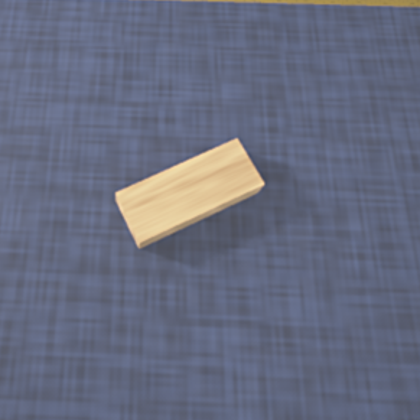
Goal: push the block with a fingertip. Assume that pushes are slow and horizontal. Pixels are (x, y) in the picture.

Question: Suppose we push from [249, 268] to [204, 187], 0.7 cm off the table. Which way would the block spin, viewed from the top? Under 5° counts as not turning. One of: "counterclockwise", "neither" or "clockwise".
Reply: counterclockwise
